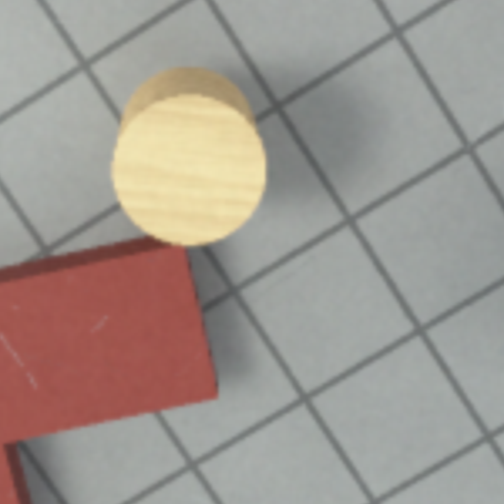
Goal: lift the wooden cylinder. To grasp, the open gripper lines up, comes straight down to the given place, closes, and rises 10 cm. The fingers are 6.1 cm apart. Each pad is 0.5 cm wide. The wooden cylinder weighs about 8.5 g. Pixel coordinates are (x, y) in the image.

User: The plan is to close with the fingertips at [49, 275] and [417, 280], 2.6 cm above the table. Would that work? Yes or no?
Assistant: No
